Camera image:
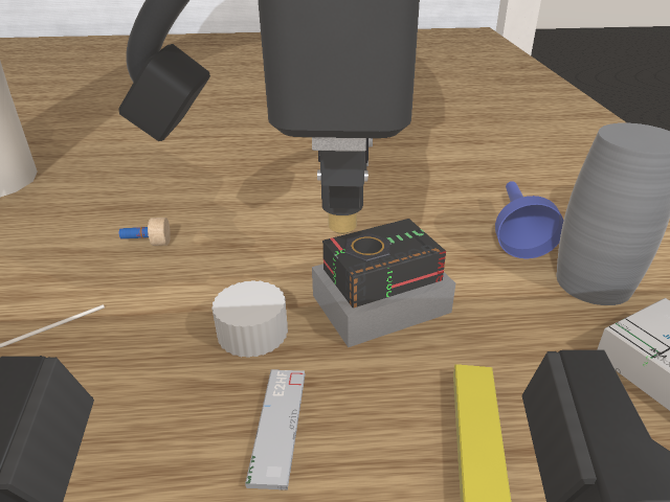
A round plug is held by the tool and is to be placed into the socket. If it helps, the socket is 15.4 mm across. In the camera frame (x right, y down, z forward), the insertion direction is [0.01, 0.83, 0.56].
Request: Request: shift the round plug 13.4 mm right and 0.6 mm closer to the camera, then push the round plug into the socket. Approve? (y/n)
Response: Yes. It's already straight, so go ahead.

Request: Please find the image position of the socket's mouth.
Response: [367, 245]

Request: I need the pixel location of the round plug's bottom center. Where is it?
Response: [342, 228]

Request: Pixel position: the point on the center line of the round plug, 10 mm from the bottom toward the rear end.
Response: [342, 212]

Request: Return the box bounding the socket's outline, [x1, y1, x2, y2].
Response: [353, 238, 382, 253]

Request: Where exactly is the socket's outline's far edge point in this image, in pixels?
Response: [367, 238]

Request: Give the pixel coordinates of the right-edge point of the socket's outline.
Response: [382, 245]

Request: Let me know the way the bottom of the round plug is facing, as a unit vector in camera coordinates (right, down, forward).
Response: [0.01, 0.83, 0.56]

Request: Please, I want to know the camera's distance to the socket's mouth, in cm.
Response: 28.3 cm

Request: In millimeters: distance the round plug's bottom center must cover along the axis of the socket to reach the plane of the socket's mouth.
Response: 10.1 mm

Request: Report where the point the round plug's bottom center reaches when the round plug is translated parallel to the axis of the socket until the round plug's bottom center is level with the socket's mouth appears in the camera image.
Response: [342, 244]

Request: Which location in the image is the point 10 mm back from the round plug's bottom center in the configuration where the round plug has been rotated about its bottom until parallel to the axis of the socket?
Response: [342, 212]

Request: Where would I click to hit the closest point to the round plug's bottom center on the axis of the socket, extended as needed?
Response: [368, 229]
